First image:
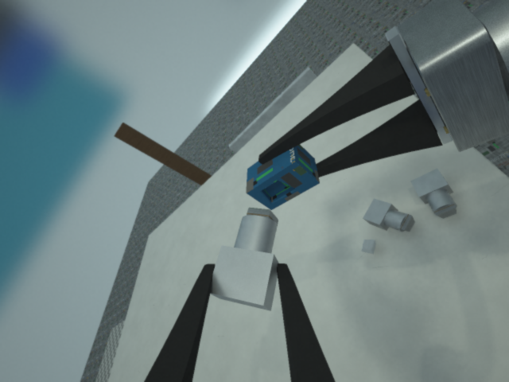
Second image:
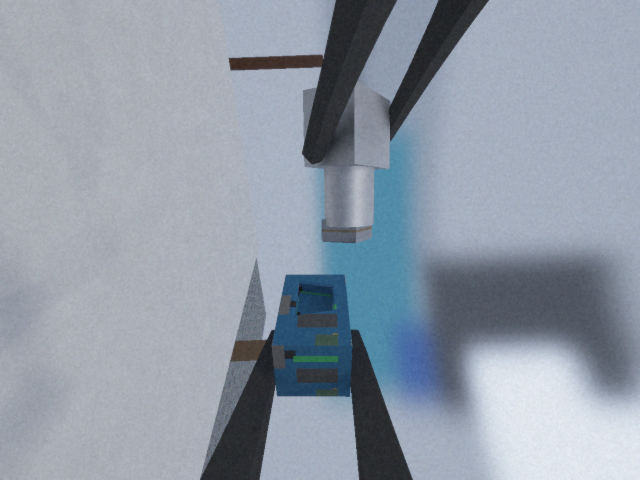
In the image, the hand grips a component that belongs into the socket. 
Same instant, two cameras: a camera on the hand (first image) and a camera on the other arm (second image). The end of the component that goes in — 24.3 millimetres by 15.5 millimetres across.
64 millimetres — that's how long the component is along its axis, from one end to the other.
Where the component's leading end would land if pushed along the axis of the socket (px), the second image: [347, 294]
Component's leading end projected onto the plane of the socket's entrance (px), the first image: [261, 182]
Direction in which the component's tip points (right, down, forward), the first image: [0.23, -0.85, 0.47]
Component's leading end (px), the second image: [349, 239]
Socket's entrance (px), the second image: [314, 296]

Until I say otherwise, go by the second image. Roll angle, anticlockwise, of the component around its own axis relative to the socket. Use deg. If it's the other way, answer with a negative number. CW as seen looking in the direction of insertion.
-32
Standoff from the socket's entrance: 31.8 mm
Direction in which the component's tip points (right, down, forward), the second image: [0.01, 0.99, 0.15]

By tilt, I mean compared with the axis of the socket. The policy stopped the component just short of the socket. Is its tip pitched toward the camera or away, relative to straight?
Its tip is pitched toward the camera.

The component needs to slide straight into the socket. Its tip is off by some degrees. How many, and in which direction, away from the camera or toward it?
18 degrees, toward the camera.
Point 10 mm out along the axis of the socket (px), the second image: [314, 280]
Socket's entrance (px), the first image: [276, 191]

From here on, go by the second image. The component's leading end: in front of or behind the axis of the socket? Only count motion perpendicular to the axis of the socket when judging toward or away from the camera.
Behind
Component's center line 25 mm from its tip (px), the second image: [349, 186]
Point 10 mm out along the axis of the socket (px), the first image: [276, 200]
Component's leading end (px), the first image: [261, 212]

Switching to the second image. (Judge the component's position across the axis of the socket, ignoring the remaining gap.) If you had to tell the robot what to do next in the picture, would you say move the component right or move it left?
I'd say move it left.

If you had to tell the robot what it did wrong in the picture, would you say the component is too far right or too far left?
I'd say it's too far right.
